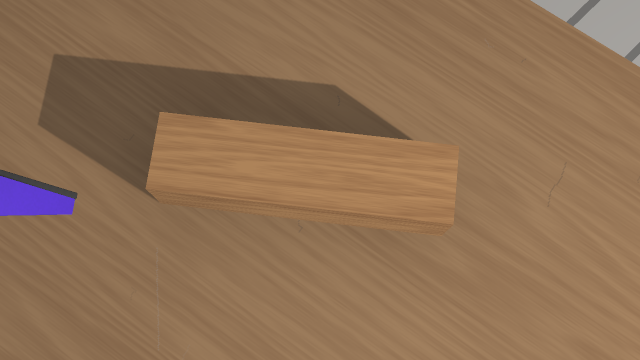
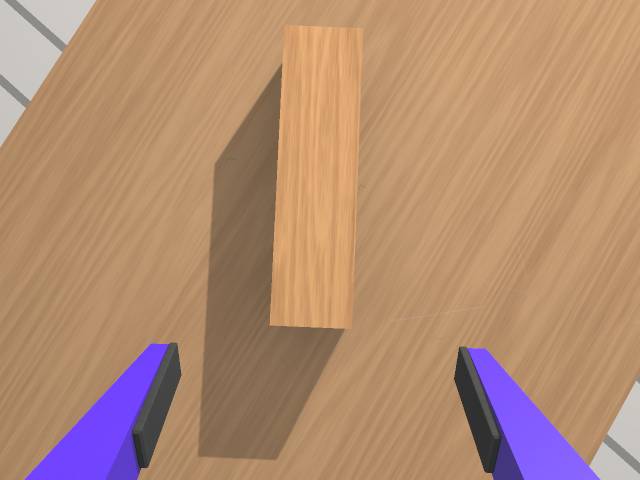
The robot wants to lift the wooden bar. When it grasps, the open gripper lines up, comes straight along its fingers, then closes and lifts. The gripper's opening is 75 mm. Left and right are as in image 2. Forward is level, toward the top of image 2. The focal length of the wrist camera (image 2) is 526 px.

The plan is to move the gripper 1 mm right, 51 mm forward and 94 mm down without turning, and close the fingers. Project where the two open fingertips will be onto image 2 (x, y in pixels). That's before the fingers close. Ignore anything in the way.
[239, 213] and [403, 216]

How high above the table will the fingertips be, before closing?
25 mm

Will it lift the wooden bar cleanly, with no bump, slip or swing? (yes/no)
yes

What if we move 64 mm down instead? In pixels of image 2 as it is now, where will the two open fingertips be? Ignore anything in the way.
[222, 332] and [413, 335]

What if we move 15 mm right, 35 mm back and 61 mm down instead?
[259, 425] and [456, 428]

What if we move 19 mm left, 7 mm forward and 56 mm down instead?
[170, 315] and [368, 318]

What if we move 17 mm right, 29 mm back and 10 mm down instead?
[246, 456] and [508, 460]

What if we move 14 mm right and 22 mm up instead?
[215, 373] and [540, 377]

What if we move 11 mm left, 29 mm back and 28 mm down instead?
[167, 435] and [400, 439]

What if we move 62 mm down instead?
[221, 333] and [414, 336]
